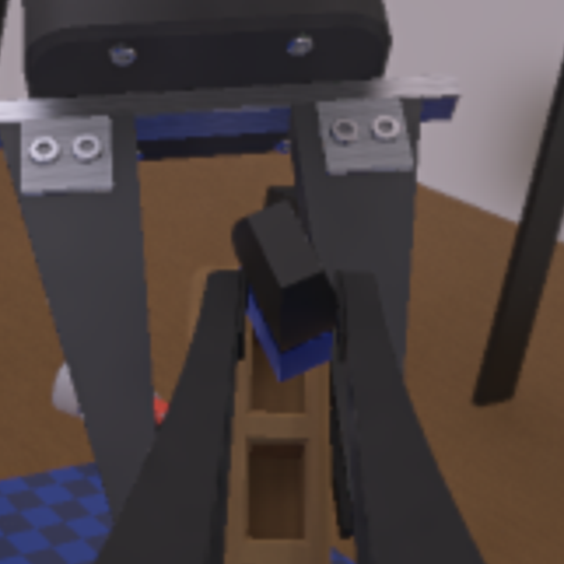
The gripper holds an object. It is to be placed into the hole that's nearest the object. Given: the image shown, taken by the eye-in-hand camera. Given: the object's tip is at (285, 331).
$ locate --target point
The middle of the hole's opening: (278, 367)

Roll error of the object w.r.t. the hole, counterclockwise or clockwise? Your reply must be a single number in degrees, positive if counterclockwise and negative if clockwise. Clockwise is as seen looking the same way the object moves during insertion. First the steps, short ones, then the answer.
Across its tip, its midline runs from (261, 342) to (308, 321)
Matched to the hole, that would run from (259, 331) to (311, 332)
So it's rolled about 25° counterclockwise
Answer: 25
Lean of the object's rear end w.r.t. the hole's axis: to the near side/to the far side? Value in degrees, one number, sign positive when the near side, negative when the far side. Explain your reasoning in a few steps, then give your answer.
If it were straight, the object would be seen about 21° from end-on
It's seen about 20° from end-on
Its rear end leans 21 - 20 = 1° to the near side, so its tip points to the far side
Answer: 1
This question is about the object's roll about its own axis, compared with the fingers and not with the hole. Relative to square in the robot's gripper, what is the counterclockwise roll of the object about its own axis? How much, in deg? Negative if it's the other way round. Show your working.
Across its tip, its midline runs from (261, 342) to (308, 321)
Square in the fingers, that would run from (259, 331) to (311, 332)
So it's rolled about 25° counterclockwise
Answer: 25
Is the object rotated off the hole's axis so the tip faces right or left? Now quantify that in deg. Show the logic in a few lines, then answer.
Tip at (285, 331)
30 mm back along its center line: (284, 252)
If it were straight, that would be at (301, 250)
The difference has a component of 16.6 px left
At about 7.56 px/mm, that's 16.6 / 7.56 = 2.2 mm
Its rear end leans asin(2.2 / 30) = 4° that way, so its tip points right
Answer: Right, 4°
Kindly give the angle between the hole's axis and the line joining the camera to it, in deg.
20°
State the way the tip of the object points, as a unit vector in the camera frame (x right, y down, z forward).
[0.01, 0.47, 0.88]
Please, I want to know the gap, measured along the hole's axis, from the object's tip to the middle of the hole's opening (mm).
16.0 mm
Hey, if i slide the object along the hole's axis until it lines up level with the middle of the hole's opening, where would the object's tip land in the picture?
(278, 366)
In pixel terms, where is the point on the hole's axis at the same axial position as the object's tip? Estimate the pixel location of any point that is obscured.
(285, 333)
